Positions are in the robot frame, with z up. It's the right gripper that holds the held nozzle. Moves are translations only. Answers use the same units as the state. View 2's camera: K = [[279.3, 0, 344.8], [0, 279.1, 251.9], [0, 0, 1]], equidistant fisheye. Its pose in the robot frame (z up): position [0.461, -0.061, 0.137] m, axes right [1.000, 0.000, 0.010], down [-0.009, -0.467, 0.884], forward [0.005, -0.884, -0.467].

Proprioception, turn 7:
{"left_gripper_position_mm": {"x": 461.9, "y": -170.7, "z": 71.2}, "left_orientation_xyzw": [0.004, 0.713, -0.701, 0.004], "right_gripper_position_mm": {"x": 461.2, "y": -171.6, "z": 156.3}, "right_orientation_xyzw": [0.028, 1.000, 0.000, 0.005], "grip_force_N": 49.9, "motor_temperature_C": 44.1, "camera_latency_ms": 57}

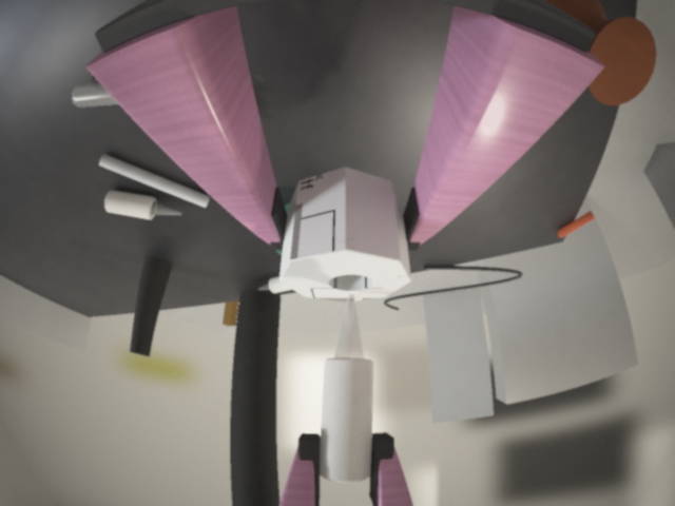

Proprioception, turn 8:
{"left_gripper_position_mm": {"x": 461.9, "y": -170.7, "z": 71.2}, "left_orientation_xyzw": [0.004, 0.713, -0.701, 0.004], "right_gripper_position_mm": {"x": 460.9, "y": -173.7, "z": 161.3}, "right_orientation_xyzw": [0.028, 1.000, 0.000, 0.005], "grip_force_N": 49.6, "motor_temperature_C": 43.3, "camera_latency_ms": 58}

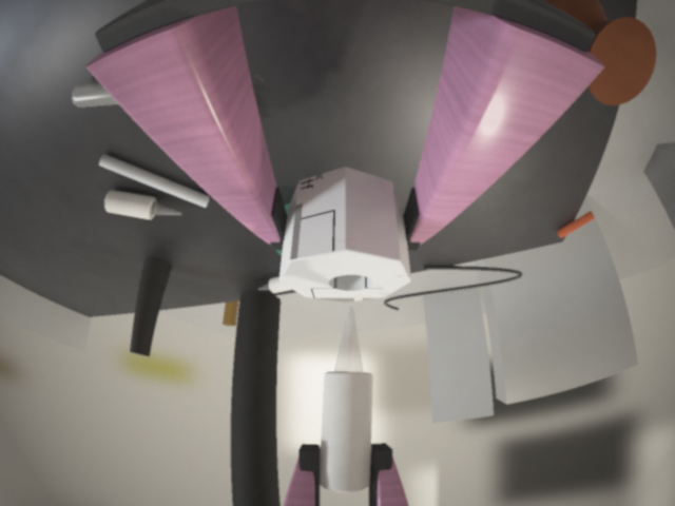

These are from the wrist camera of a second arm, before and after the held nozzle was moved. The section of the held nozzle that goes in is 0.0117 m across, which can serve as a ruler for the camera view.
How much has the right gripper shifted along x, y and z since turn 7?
{"x": -0.3, "y": -2.1, "z": 5.0}
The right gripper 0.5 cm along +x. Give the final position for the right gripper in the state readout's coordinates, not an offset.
{"x": 465.9, "y": -173.7, "z": 161.3}
